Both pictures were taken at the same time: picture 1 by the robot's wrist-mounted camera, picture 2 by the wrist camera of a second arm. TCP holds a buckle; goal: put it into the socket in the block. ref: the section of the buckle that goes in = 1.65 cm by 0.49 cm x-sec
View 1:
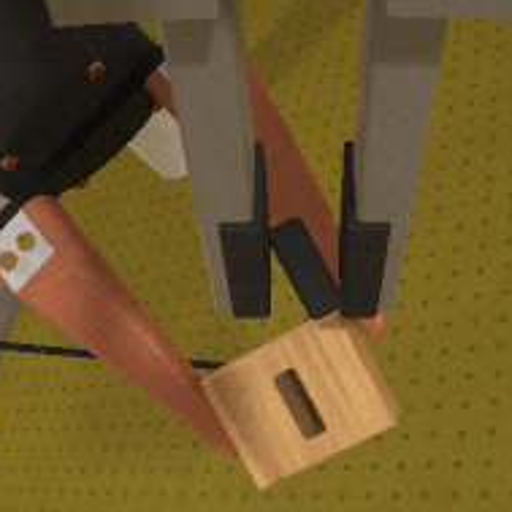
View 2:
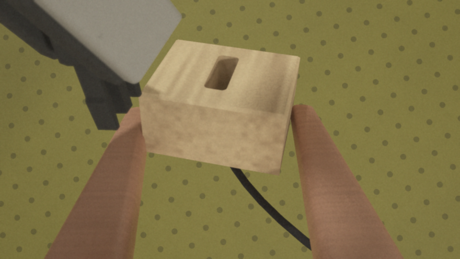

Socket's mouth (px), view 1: (299, 404)
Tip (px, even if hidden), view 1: (305, 269)
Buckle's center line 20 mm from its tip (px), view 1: (305, 268)
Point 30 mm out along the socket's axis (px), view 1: (276, 436)
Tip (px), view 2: (120, 110)
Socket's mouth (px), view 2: (222, 71)
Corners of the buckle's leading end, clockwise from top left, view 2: (124, 93), (142, 93), (117, 130), (97, 129)
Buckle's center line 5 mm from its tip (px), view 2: (114, 92)
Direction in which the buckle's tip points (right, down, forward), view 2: [0.14, 0.80, 0.59]
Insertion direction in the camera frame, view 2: [-0.03, 0.78, 0.63]
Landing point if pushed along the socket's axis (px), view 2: (122, 121)
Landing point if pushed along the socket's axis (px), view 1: (307, 268)
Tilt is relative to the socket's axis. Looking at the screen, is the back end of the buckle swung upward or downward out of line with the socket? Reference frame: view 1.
upward
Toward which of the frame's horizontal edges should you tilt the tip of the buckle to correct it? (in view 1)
Toward the top edge
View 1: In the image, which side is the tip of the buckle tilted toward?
Left
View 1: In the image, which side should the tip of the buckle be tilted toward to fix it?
Right
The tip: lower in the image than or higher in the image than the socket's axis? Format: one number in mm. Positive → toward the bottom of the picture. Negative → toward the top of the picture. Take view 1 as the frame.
-33.1
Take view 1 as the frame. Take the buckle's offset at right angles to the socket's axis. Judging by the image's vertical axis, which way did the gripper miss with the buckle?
Up
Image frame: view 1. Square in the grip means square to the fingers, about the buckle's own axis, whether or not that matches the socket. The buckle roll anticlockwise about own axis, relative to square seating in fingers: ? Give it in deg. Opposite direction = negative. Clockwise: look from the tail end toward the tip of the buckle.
27.8
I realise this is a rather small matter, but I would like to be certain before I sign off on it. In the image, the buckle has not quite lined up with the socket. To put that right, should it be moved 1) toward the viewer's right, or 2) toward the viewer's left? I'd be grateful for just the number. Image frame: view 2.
1
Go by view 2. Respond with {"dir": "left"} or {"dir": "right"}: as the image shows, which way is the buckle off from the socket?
{"dir": "left"}
